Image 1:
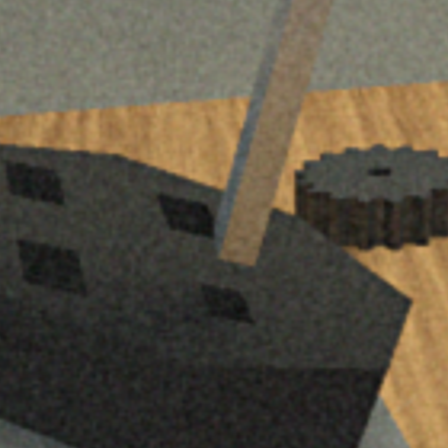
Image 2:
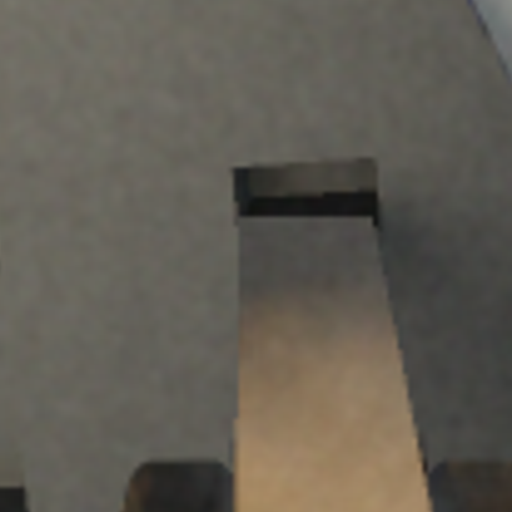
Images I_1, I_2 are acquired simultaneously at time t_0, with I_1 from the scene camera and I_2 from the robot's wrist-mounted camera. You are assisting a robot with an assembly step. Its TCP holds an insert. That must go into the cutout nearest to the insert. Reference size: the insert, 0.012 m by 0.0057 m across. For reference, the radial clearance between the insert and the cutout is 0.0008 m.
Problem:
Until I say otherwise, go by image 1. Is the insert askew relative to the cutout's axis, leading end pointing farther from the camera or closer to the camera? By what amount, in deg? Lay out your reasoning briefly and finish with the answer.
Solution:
If it were straight, the insert would be seen about 72° from end-on
It's seen about 68° from end-on
Its rear end leans 72 - 68 = 4° closer to the camera, so its leading end points farther from the camera
Answer: Farther, 4°
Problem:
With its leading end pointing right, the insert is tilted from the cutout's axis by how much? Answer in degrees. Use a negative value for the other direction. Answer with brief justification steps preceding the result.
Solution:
Leading end at [233, 246]
30 mm back along its center line: [285, 68]
If it were straight, that would be at [293, 67]
The difference has a component of 7.1 px left
At about 6.65 px/mm, that's 7.1 / 6.65 = 1.1 mm
Its rear end leans asin(1.1 / 30) = 2° that way, so its leading end points right
Answer: 2
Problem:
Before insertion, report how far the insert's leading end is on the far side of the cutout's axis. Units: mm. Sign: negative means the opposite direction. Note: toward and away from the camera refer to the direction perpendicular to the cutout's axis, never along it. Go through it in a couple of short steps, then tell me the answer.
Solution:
Image 1: leading end at [233, 246], cutout at [226, 303]
Image 2: leading end at [305, 245], cutout at [306, 199]
Let g be the gap along the axis, d the offset away from image 1's camera, and s the offset to the right in image 1
s ≈ -1.8 mm
In image 1 it looks 9.0 mm out along the axis: 0.94 g + 0.34 d = 9.0
In image 2 it looks 0.5 mm across the axis (right is positive): -1.0 d + 0.05 s = 0.5
Solving: g = 9.8 mm, d = -0.6 mm
Answer: -0.6
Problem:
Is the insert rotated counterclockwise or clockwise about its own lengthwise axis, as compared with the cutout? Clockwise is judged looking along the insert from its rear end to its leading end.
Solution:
Clockwise
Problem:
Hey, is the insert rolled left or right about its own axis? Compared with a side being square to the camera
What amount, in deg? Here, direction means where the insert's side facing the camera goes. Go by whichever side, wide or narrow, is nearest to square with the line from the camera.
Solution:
Right, 10°
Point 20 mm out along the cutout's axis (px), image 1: [264, 189]
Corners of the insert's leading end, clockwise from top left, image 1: [214, 228], [248, 234], [254, 265], [218, 258]
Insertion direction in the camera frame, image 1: [-0.23, 0.87, 0.42]
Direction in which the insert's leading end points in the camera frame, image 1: [-0.18, 0.85, 0.49]
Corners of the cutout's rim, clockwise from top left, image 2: [231, 167], [375, 157], [381, 231], [238, 241]
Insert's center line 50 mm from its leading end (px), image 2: [326, 475]
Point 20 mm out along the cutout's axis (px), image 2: [297, 256]
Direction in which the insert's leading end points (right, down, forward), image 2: [0.00, -0.33, 0.94]
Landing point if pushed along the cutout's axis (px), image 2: [309, 218]
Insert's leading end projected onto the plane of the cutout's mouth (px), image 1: [215, 301]
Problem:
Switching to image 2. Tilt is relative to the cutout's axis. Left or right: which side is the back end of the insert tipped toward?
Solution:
Right
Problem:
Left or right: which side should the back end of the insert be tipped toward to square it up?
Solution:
Left
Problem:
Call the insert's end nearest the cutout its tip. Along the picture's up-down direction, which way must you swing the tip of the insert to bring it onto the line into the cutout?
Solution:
Downward
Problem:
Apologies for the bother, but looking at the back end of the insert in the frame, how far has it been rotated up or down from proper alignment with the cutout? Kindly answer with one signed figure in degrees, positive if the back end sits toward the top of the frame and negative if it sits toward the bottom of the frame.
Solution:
-3°
